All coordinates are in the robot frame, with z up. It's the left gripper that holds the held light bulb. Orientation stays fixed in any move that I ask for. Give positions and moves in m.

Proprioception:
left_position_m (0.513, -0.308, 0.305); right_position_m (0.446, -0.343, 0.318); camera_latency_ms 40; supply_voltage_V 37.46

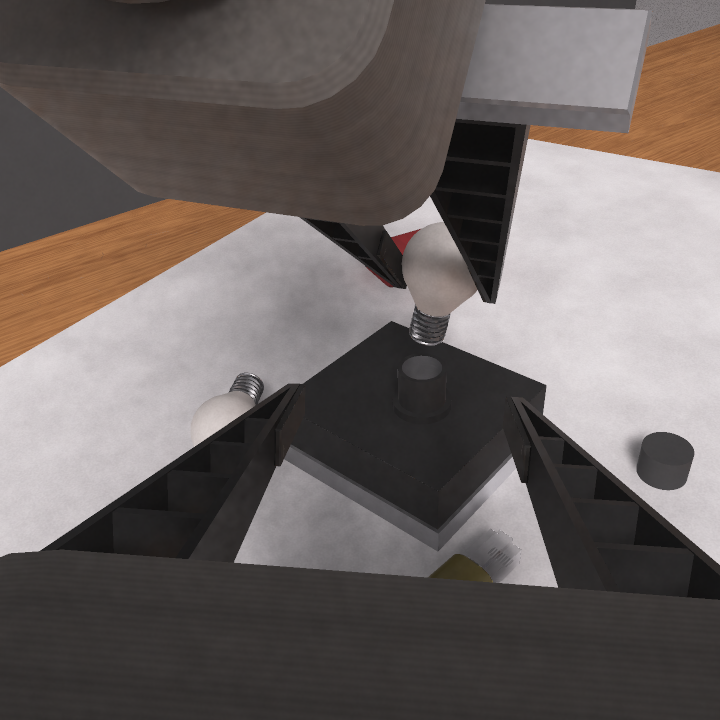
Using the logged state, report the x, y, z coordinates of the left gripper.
(0.513, -0.308, 0.305)
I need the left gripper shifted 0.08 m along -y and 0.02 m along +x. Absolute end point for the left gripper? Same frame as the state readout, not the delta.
(0.533, -0.388, 0.305)
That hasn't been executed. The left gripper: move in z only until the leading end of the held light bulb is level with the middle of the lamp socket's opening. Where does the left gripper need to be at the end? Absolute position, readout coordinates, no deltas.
(0.513, -0.308, 0.295)
